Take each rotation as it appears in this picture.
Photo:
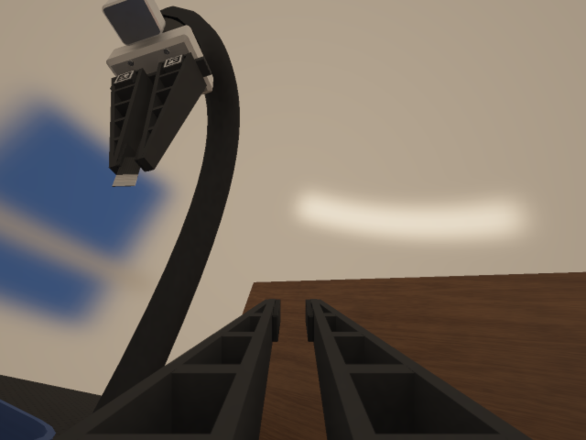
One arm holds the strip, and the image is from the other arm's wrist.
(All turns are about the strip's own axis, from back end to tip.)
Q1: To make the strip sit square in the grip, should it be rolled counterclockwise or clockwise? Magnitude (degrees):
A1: Counterclockwise, 18°

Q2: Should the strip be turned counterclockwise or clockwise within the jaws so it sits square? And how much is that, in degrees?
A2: Counterclockwise, 18°

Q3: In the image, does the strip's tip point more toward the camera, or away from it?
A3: Toward
